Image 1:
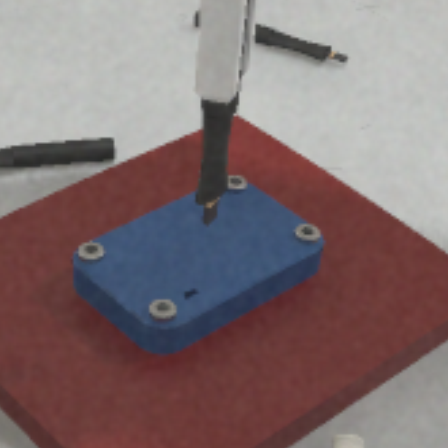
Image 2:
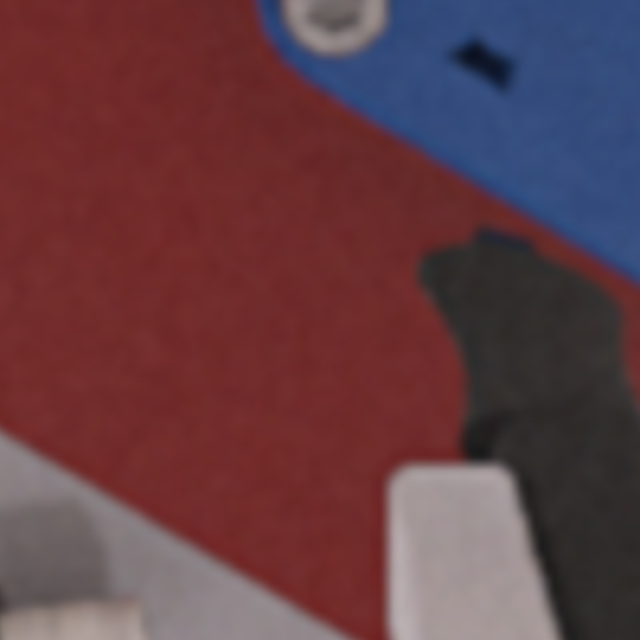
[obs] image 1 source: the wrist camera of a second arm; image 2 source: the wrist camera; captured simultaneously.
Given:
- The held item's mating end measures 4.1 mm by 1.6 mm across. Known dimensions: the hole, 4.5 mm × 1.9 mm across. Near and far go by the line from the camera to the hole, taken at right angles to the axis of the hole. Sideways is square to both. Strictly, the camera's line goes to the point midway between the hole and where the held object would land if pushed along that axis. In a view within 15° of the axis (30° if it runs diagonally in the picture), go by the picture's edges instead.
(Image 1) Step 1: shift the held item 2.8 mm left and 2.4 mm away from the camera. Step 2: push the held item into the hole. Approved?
No. Turn the held item 15° clockwise, as seen from its back end. Then make that move, and guide it straight in.
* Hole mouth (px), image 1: (190, 293)
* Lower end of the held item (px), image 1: (208, 220)
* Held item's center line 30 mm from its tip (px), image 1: (219, 110)
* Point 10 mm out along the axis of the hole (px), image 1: (193, 262)
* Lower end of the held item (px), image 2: (501, 244)
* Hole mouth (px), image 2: (485, 63)
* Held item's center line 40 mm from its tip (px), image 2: (612, 564)
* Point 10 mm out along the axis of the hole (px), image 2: (504, 108)
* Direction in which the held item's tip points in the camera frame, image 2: [0.03, -0.22, 0.97]
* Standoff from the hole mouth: 24.9 mm
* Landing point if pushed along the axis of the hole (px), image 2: (456, 114)
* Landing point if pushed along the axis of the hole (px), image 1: (201, 300)

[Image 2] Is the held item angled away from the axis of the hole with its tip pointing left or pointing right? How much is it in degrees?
0°

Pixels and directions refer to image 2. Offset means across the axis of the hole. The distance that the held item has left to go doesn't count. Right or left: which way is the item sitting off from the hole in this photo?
left

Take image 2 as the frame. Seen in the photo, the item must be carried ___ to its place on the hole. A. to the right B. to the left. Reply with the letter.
A
